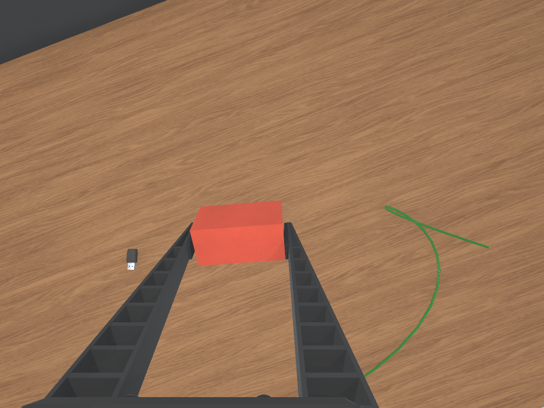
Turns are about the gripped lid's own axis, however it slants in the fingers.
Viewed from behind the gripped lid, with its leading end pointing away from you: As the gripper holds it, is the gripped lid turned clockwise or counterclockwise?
counterclockwise
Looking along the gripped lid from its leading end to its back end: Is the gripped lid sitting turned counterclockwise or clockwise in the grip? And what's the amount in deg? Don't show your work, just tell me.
clockwise, 4.9°
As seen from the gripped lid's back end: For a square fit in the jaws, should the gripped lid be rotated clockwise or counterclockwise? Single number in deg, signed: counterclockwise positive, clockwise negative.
-4.9
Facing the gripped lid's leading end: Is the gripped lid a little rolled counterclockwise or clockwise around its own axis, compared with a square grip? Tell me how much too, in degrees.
clockwise, 4.9°
